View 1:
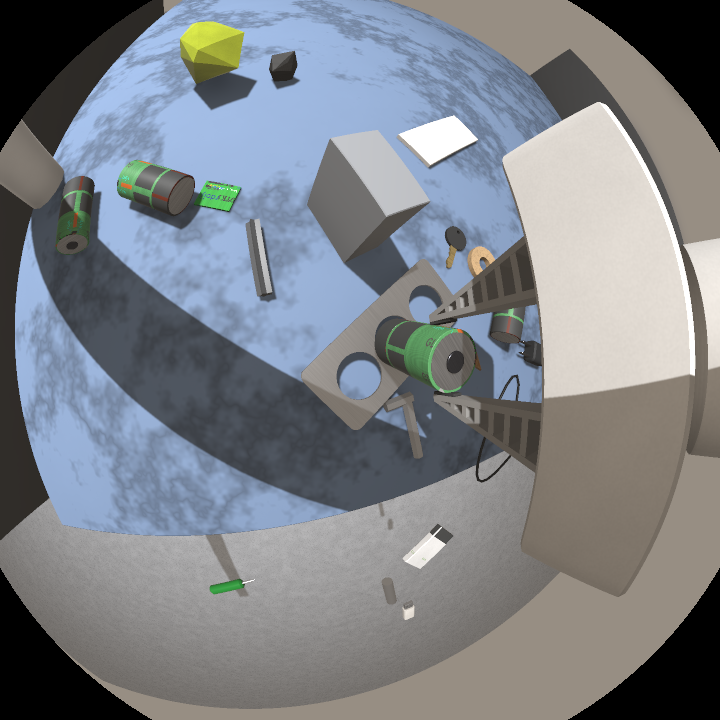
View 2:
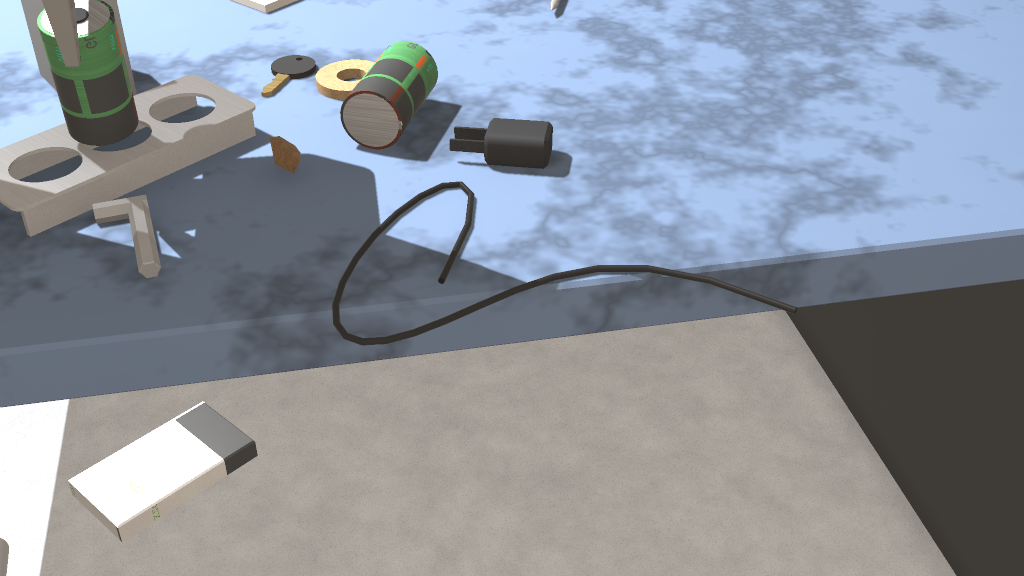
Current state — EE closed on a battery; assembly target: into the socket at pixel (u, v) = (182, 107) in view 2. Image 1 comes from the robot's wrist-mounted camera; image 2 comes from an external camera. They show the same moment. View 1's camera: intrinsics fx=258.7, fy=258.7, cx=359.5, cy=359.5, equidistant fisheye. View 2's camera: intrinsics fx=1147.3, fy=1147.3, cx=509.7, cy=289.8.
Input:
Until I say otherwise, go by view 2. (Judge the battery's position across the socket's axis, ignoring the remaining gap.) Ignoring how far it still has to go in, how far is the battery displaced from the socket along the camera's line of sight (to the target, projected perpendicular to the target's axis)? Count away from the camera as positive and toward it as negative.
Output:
-21 mm
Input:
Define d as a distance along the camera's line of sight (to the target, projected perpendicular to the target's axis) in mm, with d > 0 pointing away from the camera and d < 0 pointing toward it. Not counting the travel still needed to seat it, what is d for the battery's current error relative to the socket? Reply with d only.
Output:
-21
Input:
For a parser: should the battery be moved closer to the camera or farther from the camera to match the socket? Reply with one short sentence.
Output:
It should be moved farther from the camera.
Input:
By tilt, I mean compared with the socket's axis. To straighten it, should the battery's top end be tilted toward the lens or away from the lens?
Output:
Away from the lens, 11 degrees.
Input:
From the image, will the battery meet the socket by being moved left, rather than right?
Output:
No
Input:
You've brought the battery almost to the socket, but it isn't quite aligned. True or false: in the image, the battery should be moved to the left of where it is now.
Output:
False
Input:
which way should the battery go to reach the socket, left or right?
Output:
right
